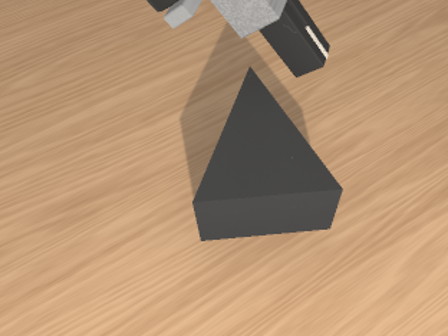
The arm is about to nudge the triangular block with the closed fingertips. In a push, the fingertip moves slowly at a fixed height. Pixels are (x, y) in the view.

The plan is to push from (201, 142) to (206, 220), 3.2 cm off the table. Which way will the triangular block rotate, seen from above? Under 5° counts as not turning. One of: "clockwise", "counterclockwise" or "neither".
counterclockwise
